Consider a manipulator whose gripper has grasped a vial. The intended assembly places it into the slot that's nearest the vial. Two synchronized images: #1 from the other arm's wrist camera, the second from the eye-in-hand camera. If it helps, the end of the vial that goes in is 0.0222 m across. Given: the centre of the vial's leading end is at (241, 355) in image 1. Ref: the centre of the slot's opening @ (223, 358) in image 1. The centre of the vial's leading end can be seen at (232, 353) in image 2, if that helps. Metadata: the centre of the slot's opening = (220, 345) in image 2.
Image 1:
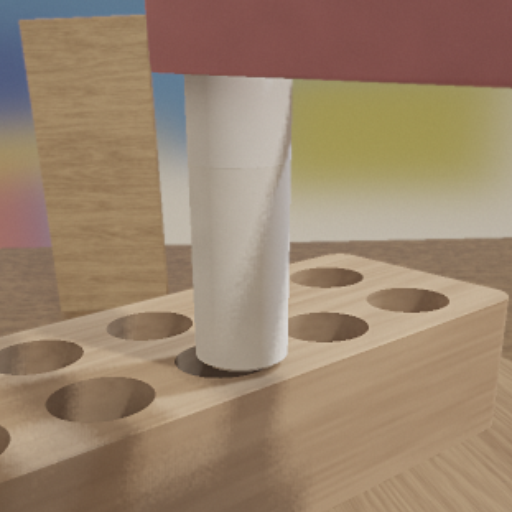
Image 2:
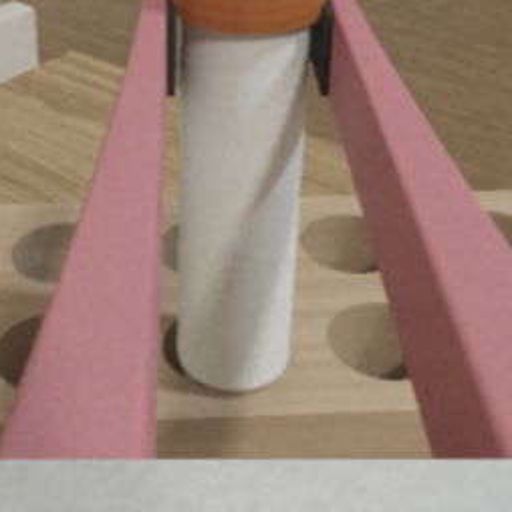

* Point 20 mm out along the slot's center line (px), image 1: (219, 279)
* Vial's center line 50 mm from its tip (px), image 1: (238, 136)
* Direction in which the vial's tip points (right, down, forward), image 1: [0.01, 0.89, 0.45]
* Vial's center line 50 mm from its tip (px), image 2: (241, 137)
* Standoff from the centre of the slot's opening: 2 mm
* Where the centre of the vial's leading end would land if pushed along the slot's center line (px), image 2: (232, 360)
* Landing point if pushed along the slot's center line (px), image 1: (241, 361)

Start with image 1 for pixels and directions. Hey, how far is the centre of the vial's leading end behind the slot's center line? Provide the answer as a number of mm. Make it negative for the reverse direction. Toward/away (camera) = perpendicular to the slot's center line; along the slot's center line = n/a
-2

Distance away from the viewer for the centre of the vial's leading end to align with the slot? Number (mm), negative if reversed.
+2

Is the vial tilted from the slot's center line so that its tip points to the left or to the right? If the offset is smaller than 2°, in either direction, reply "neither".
neither
